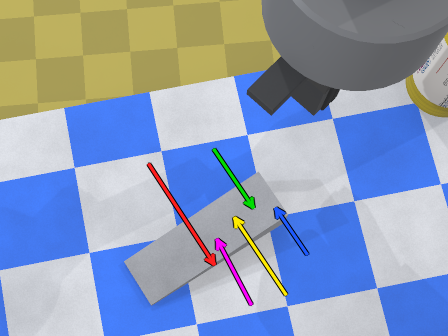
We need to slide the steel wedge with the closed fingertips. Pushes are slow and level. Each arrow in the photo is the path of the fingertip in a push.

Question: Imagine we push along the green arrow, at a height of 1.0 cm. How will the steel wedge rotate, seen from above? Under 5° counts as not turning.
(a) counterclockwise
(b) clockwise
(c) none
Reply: b
